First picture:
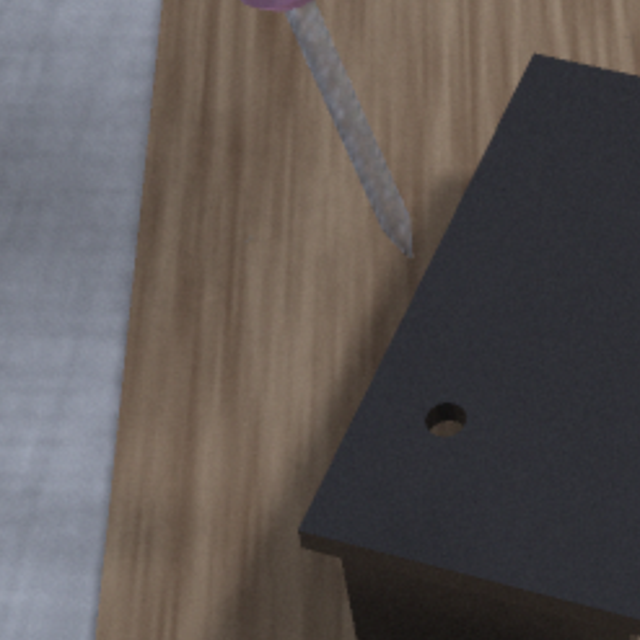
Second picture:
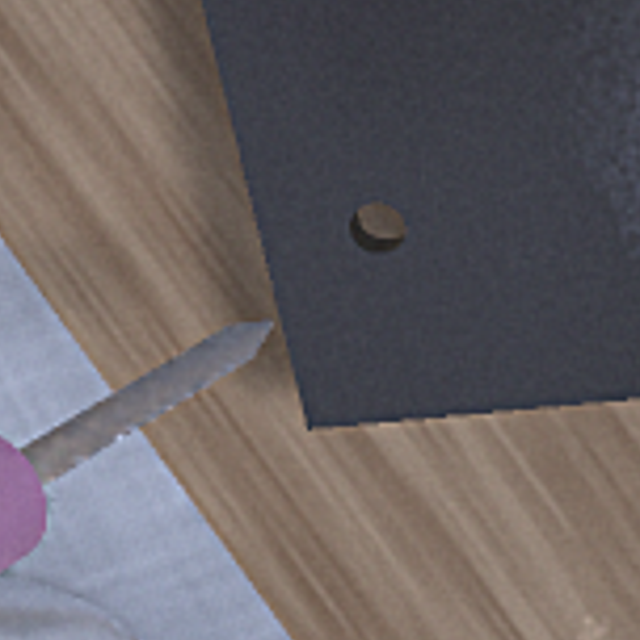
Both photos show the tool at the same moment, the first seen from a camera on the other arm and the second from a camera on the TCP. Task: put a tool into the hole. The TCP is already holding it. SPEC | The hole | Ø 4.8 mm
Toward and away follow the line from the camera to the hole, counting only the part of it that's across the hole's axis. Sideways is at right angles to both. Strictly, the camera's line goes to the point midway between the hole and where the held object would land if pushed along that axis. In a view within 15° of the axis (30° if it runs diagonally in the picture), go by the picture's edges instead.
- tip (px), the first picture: (410, 256)
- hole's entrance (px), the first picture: (445, 419)
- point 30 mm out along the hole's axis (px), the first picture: (425, 256)
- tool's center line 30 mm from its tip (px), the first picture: (315, 42)
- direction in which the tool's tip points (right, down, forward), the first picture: [0.24, 0.80, 0.55]
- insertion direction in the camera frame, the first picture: [-0.02, 0.72, 0.69]
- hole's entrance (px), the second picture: (377, 228)
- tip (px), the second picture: (271, 323)
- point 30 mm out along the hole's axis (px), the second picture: (303, 361)
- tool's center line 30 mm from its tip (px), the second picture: (55, 453)
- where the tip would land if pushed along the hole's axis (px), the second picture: (339, 210)
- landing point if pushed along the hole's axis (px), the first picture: (429, 399)
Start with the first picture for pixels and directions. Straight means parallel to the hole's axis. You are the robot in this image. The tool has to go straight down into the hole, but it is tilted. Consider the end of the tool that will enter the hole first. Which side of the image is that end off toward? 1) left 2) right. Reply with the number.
2
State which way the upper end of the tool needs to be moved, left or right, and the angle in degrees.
Right, 13 degrees
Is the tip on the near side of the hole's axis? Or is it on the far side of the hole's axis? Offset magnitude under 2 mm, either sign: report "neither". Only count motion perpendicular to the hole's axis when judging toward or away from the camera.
far side
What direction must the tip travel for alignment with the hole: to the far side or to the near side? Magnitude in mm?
near side, 3.3 mm
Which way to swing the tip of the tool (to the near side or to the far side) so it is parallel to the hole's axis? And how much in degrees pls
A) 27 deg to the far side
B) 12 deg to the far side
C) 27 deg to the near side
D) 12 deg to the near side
B
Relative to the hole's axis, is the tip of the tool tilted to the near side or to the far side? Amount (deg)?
near side, 12 deg
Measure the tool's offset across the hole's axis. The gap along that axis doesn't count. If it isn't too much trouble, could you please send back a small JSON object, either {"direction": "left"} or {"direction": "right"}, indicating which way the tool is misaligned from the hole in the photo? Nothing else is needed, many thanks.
{"direction": "left"}
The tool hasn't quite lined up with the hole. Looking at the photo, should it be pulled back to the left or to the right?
It should be pulled back to the right.
